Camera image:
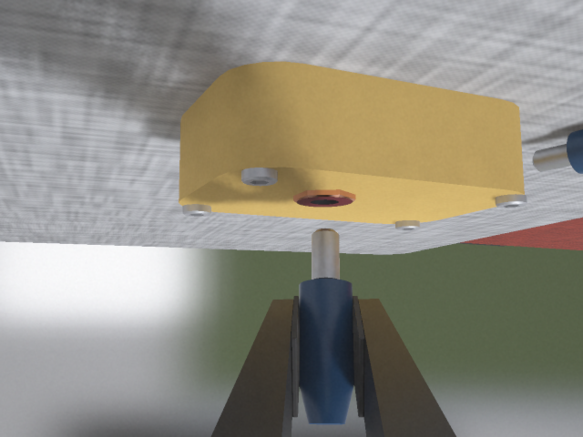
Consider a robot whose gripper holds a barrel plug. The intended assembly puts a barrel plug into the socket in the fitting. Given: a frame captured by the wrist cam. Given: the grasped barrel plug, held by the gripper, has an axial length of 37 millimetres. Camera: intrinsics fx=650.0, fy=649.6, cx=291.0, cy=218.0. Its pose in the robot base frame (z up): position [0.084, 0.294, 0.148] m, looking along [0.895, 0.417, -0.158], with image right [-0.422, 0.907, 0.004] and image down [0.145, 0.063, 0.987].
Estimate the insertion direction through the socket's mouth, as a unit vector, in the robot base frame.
[0.00, 0.00, -1.00]
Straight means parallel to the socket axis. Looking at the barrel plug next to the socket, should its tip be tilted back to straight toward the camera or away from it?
Its tip should be tilted back toward the camera.
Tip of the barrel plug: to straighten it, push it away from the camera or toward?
Toward
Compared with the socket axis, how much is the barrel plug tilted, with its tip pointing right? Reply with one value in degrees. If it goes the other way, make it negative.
0.2
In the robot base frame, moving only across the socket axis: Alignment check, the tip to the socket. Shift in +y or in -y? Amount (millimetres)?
1.3 mm +y
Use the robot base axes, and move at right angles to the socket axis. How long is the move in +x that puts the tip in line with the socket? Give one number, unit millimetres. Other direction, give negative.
2.7
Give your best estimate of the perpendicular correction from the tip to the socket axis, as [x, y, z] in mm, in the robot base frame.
[2.7, 1.3, 0.0]
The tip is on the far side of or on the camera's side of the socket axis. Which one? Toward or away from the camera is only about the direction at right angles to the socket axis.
Camera's side
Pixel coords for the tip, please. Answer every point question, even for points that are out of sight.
x=325, y=231
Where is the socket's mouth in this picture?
x=324, y=202
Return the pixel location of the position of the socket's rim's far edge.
x=324, y=204
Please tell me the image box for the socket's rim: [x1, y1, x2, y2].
[310, 199, 338, 204]
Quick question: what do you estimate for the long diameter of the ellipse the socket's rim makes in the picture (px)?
28
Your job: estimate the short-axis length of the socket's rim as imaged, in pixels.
5
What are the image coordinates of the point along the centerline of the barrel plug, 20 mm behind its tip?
x=326, y=331
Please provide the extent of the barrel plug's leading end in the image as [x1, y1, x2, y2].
[315, 228, 334, 234]
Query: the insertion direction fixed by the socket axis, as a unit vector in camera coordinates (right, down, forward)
[0.00, -0.99, 0.16]
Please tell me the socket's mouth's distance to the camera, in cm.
13.4 cm
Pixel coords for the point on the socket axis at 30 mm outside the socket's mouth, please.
x=326, y=350
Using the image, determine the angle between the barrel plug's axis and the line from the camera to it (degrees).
71.4
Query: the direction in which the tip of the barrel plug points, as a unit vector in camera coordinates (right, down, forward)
[0.01, -0.94, 0.34]
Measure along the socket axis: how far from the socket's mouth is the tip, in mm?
6.5 mm
